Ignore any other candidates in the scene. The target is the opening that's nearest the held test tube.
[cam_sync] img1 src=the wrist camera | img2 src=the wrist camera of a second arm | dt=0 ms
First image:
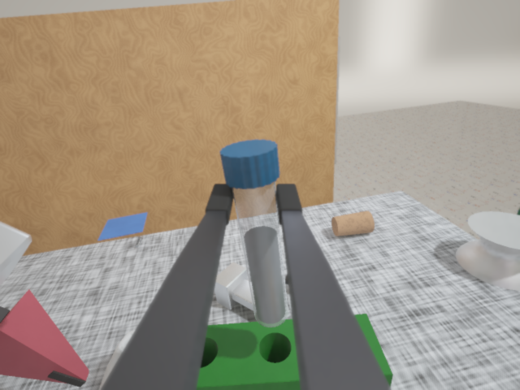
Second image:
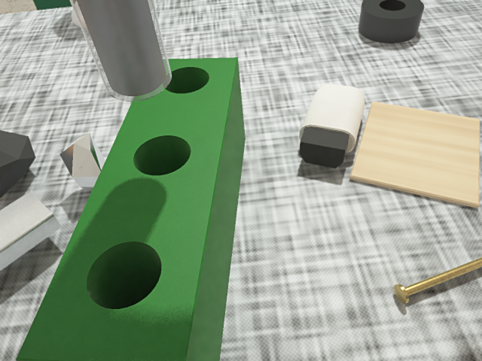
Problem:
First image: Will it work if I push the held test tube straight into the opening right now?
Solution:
Yes. It's lined up and straight, so slide it straight in.

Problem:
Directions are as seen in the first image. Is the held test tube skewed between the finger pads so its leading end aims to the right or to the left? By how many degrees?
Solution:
right, 6.6°
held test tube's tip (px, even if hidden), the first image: [271, 313]
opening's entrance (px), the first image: [275, 347]
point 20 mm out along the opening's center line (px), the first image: [272, 324]
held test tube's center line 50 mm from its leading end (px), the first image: [261, 240]
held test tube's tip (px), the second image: [139, 83]
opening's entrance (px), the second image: [162, 154]
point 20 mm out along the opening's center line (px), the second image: [147, 106]
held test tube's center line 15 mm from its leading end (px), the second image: [123, 34]
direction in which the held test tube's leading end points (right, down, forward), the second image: [0.08, 0.66, 0.74]
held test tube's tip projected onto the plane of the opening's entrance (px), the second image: [162, 154]
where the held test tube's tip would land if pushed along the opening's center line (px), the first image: [274, 347]

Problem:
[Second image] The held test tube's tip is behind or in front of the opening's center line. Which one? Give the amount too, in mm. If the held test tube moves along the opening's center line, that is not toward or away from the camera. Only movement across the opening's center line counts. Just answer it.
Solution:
in front, 0.1 mm
